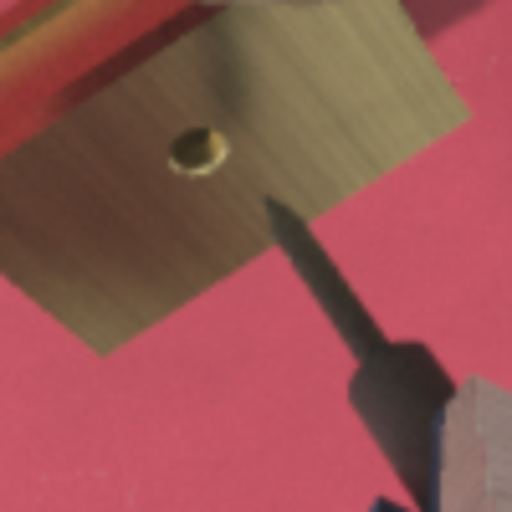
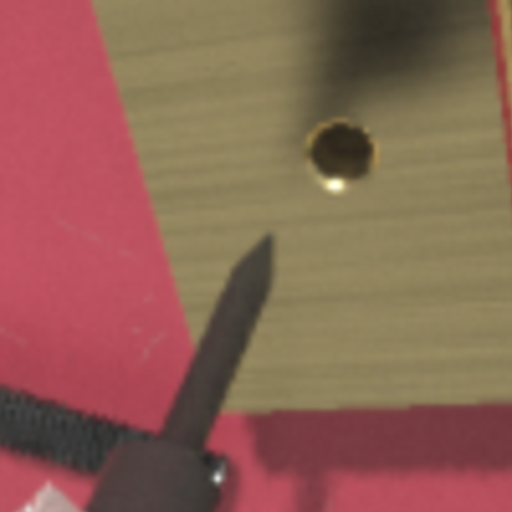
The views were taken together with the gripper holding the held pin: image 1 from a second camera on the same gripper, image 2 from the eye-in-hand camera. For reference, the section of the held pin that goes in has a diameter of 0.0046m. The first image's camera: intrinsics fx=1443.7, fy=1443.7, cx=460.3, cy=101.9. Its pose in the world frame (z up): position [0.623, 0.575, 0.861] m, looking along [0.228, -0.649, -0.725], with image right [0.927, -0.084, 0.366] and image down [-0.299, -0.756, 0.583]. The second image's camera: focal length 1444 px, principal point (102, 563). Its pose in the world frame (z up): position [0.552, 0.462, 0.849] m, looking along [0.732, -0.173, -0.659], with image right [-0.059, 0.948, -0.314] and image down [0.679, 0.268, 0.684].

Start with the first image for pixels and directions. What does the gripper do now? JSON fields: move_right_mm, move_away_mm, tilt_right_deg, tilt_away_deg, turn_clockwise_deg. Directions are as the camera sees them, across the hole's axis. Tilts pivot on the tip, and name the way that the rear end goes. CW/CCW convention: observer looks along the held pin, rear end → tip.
{"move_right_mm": -6.0, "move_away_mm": -5.5, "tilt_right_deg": -8, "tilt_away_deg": -2, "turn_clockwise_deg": 0}
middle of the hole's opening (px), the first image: (198, 151)
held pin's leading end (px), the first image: (265, 195)
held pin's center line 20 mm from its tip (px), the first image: (332, 291)
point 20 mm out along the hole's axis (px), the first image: (236, 250)
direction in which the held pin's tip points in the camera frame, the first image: [-0.50, -0.55, 0.67]
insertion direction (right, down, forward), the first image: [-0.37, -0.58, 0.73]
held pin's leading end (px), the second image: (271, 234)
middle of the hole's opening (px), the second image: (340, 156)
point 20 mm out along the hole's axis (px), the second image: (298, 260)
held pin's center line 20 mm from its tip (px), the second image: (213, 366)
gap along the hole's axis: 7 mm
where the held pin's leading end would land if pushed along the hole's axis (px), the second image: (286, 200)
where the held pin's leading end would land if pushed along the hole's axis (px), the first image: (251, 163)
